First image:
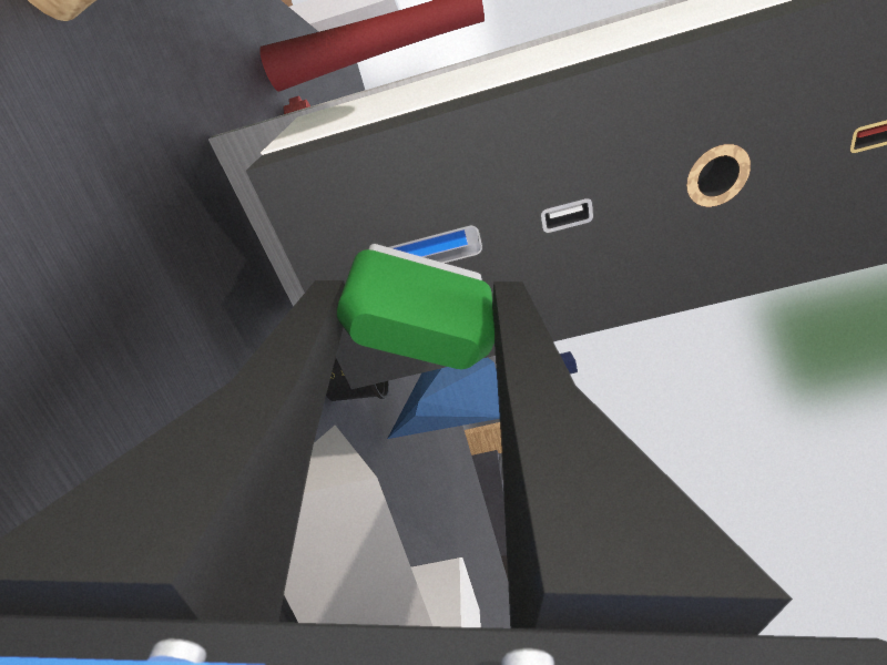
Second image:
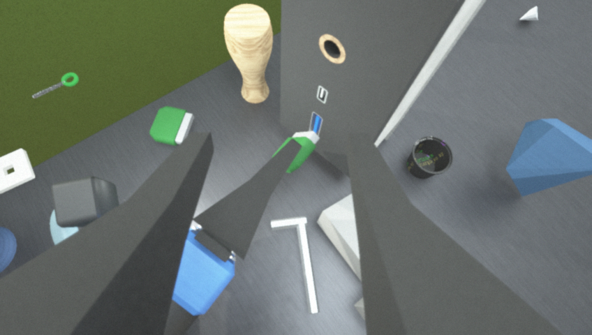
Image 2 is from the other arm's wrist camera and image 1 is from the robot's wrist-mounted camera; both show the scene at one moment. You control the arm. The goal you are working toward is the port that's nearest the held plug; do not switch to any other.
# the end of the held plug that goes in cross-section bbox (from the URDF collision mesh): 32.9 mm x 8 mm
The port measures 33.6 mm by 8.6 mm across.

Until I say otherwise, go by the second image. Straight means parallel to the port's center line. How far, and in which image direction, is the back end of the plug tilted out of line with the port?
3° to the right
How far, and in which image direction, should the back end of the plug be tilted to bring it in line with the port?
3° to the left
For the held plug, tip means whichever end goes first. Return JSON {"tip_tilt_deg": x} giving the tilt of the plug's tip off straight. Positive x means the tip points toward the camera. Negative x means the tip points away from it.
{"tip_tilt_deg": 4}
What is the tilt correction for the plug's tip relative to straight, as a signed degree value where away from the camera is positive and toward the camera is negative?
+4°
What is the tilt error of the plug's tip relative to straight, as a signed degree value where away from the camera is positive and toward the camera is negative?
-4°
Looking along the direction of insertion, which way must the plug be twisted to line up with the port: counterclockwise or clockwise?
counterclockwise
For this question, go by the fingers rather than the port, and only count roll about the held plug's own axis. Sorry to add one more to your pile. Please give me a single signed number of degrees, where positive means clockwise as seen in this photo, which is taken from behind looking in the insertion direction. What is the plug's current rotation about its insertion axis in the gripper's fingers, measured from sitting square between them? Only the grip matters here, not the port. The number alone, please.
18
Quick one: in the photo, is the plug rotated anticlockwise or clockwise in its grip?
It's rotated clockwise in its grip.
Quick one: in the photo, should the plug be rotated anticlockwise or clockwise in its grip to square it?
It should be rotated anticlockwise in its grip.
